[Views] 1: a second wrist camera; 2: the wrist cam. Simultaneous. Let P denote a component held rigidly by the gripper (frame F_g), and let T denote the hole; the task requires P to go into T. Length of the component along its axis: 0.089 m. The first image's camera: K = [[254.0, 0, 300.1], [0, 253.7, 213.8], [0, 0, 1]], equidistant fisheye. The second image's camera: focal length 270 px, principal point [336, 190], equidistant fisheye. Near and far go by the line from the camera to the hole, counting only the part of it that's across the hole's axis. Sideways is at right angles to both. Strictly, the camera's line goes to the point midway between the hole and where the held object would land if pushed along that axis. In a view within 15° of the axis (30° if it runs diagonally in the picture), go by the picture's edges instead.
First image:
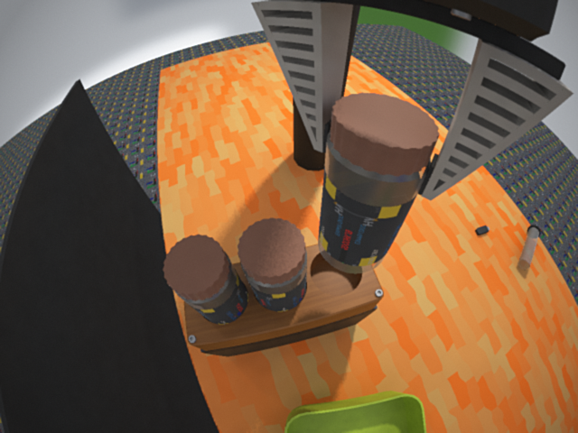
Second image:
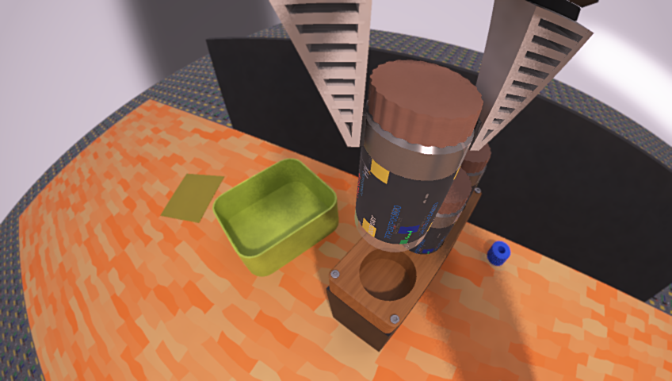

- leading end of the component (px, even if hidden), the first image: [352, 243]
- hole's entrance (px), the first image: [336, 270]
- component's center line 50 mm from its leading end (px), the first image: [369, 187]
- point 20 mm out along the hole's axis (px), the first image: [339, 260]
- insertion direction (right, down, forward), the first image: [0.01, 0.61, 0.80]
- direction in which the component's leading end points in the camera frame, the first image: [0.00, 0.62, 0.78]
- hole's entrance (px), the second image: [388, 273]
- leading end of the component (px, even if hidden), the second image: [391, 219]
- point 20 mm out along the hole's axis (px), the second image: [392, 262]
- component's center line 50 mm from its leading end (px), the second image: [409, 159]
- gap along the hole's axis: 64.4 mm
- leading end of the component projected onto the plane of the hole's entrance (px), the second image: [378, 264]
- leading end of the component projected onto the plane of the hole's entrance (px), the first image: [339, 281]
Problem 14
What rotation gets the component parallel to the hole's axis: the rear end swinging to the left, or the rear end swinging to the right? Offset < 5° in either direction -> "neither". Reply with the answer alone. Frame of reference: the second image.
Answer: neither
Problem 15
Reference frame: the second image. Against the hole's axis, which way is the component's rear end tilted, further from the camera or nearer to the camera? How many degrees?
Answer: nearer, 1°
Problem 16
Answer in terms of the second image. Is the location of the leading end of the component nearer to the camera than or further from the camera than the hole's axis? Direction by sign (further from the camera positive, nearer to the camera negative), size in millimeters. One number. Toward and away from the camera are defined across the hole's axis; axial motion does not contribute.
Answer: 4.1
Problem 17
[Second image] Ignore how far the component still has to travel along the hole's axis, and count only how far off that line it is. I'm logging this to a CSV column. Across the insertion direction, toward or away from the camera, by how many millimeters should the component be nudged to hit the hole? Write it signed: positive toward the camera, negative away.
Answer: 4.1
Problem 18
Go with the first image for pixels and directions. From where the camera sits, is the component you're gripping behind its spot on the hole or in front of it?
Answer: In front
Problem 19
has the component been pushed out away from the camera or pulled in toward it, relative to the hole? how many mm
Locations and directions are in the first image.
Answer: pulled in toward the camera, 9.3 mm
